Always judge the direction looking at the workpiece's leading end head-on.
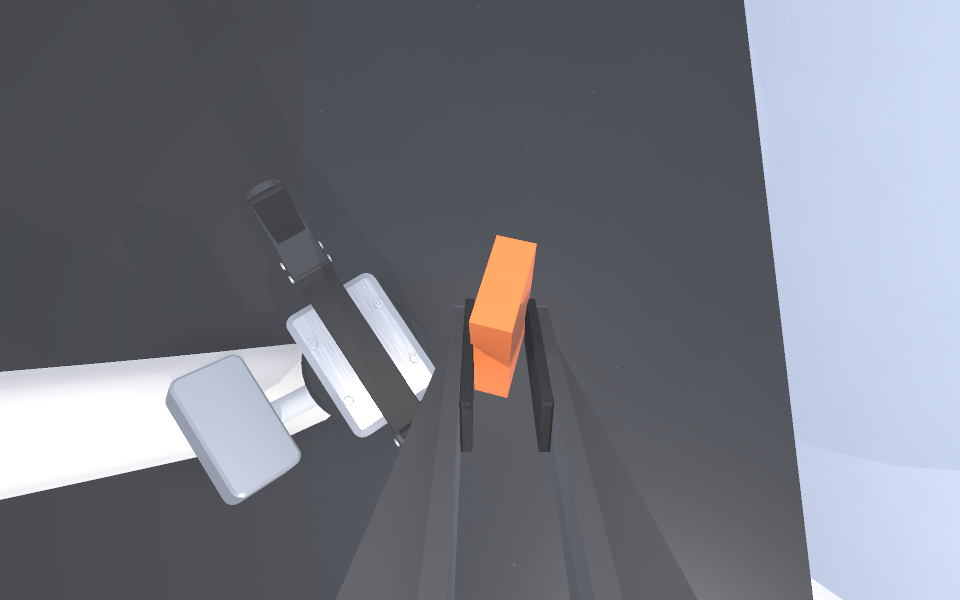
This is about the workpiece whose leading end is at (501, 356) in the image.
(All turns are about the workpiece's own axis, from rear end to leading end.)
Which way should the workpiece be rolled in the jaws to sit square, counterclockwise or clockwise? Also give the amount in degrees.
16 degrees clockwise
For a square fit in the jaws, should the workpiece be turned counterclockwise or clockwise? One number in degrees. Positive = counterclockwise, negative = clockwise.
-16
